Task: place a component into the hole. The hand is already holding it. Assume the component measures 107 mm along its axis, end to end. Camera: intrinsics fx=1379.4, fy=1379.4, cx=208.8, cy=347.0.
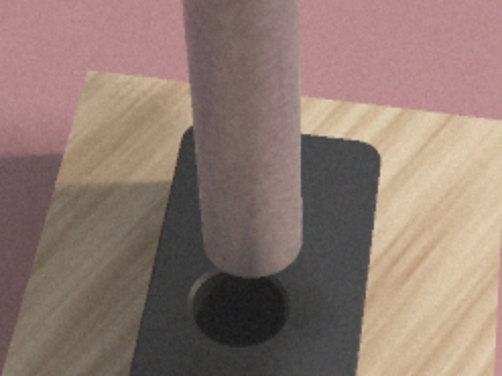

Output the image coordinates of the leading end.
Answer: (252,240)

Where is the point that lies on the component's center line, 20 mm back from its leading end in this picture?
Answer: (248,153)

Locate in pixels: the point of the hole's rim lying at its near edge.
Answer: (236,343)

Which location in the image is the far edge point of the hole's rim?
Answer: (240,267)

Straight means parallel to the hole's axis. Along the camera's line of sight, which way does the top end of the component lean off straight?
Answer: Away from the camera

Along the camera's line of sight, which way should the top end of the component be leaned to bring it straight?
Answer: Toward the camera

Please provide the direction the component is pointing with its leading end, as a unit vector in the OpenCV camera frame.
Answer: [0.06, 0.62, 0.78]

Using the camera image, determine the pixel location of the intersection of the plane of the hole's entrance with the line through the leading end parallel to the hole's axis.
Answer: (248,302)

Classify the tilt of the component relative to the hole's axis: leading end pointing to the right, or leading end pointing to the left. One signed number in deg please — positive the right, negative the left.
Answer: +4

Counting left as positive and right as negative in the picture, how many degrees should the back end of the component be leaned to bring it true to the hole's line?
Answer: -4°

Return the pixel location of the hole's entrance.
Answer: (238,304)
